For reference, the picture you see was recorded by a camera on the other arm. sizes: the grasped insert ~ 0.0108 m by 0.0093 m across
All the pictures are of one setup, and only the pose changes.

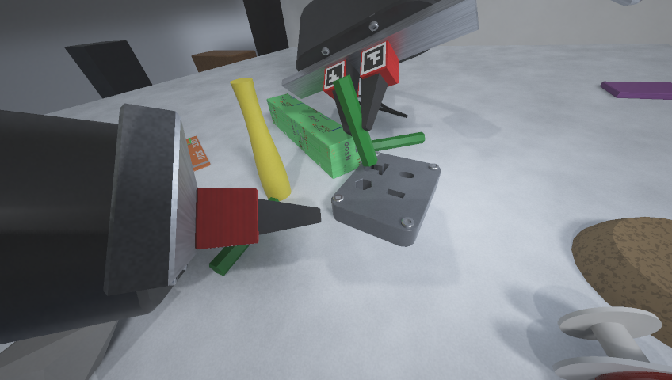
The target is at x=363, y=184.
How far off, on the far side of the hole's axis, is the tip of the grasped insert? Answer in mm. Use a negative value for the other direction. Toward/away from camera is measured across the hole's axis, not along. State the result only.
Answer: 10.4

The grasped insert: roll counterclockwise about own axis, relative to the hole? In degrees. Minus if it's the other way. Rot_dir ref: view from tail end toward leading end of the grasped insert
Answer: -13

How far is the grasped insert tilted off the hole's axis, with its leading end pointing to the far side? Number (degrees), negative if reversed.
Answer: -8
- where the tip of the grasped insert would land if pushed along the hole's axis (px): x=370, y=174

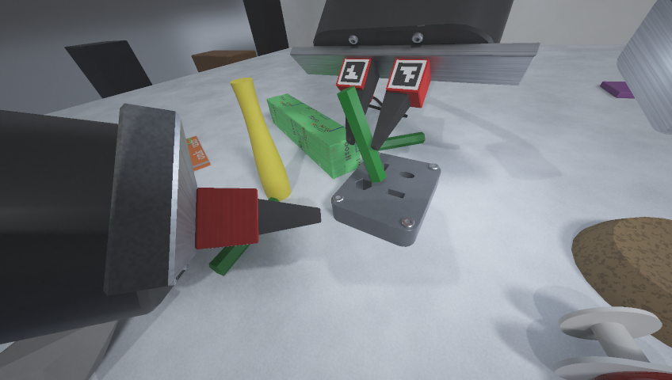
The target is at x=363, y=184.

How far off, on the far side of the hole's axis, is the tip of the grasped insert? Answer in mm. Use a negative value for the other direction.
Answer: -4.2

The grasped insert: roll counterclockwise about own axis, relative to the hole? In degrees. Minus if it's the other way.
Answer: 8

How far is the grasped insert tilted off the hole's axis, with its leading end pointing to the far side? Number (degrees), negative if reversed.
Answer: -6
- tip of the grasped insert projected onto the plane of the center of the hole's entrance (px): x=377, y=188

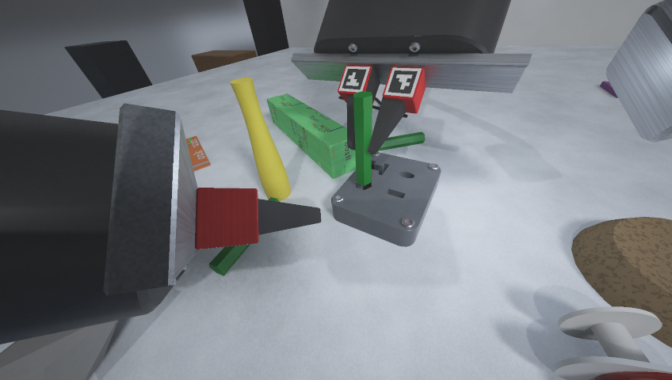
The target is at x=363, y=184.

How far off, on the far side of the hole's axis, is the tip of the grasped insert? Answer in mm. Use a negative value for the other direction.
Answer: 0.0

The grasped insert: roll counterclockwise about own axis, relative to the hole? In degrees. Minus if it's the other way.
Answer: 0

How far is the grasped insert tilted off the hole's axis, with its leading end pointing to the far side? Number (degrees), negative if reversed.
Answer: 0
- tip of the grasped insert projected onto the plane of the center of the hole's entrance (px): x=363, y=184

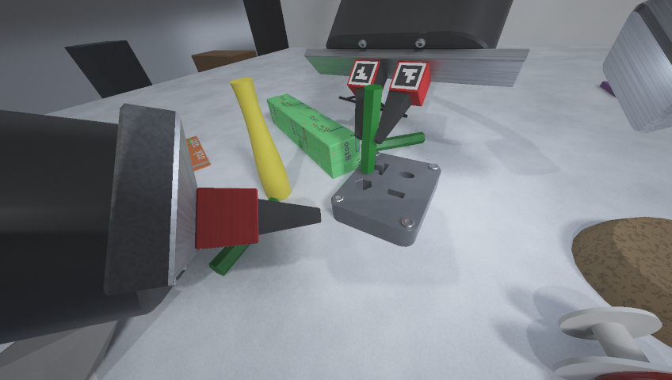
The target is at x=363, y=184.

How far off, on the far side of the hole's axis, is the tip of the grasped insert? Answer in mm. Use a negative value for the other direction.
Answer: 12.7

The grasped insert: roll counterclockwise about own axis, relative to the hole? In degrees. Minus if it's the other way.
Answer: -2

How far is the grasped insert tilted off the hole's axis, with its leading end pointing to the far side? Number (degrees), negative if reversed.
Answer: 1
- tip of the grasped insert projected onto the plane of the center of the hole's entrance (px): x=367, y=172

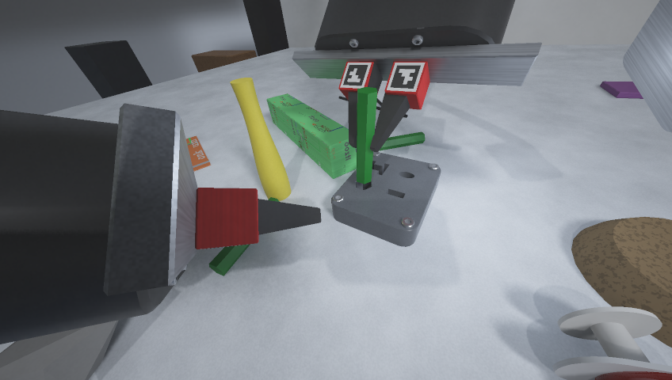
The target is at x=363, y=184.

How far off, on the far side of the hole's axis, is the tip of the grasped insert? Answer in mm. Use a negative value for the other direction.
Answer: -1.6

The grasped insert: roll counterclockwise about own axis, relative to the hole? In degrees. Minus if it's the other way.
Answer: -1

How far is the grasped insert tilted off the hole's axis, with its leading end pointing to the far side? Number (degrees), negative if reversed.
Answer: 1
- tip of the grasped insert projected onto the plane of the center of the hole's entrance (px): x=363, y=185

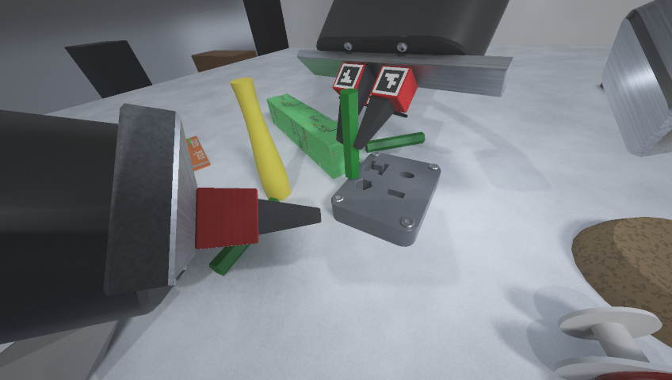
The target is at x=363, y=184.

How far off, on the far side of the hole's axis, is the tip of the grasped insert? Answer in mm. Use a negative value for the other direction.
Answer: 7.1

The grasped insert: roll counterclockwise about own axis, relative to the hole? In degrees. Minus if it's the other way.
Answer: -5

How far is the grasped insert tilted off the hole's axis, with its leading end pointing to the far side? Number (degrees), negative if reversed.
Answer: 0
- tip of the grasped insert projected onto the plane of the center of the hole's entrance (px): x=352, y=178

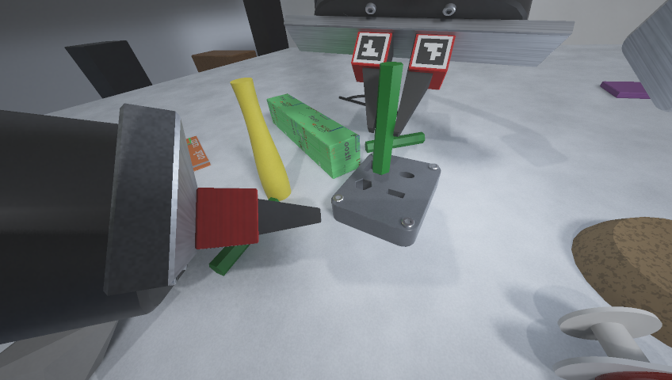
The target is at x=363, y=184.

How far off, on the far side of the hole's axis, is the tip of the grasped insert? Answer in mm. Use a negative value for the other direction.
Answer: -7.4

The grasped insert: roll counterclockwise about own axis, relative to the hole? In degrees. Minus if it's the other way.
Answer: -2

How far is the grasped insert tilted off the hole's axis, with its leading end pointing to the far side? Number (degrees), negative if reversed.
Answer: -2
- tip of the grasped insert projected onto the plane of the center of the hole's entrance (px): x=379, y=191

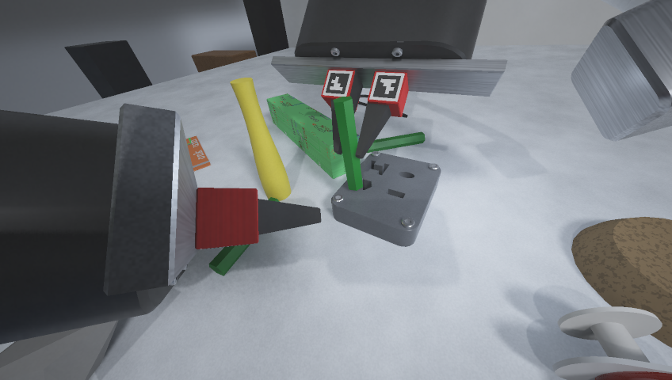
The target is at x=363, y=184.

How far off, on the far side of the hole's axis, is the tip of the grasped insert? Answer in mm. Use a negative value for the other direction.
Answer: -4.1

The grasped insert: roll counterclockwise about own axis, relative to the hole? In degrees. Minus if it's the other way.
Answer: 5

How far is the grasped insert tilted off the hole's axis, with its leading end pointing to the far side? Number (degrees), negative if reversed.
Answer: -3
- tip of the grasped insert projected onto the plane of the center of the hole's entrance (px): x=355, y=188
